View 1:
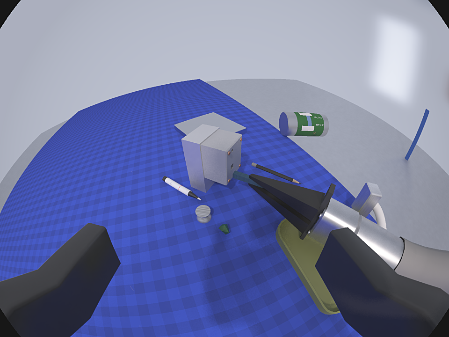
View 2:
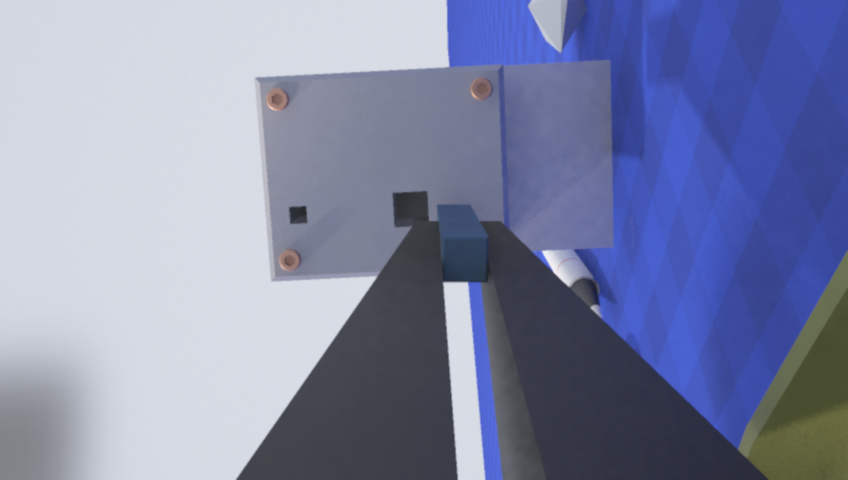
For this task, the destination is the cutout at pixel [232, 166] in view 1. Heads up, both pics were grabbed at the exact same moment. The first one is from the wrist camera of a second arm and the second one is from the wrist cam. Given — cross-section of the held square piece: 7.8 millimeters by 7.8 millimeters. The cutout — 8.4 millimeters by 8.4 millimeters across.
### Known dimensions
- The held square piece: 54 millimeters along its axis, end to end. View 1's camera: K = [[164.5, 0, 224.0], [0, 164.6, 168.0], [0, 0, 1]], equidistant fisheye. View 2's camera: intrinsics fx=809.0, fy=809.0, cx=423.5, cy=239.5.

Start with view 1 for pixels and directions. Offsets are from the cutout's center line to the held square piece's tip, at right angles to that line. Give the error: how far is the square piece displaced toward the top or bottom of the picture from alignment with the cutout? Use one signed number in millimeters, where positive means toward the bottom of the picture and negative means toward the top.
+9.2 mm
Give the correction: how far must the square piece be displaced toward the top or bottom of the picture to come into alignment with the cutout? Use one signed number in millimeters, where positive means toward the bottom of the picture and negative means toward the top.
-9.2 mm
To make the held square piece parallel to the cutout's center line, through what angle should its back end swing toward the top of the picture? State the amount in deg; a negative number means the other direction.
0.0
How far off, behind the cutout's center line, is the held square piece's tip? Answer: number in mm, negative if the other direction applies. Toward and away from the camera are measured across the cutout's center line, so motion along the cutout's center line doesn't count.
4.8
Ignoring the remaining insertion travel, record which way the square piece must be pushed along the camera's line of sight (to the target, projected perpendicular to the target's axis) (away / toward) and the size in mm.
Toward, 4.8 mm
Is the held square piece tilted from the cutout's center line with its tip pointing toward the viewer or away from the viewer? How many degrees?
0.0 deg
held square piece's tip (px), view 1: (233,174)
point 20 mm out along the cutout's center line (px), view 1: (245,170)
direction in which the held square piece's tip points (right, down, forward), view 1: [-0.89, -0.29, 0.37]
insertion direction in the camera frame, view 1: [-0.89, -0.29, 0.37]
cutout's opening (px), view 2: (410,209)
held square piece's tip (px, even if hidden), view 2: (453,221)
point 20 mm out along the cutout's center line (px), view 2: (409,219)
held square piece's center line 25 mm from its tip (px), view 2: (457,235)
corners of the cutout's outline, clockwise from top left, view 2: (392,192), (427,190), (429,225), (394,227)
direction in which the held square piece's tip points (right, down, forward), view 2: [0.00, -0.15, 0.99]
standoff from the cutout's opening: 4.2 mm
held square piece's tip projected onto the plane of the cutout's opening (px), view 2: (452,218)
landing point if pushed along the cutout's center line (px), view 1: (231,173)
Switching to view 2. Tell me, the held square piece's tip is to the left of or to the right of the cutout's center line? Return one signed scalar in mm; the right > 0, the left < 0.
10.1
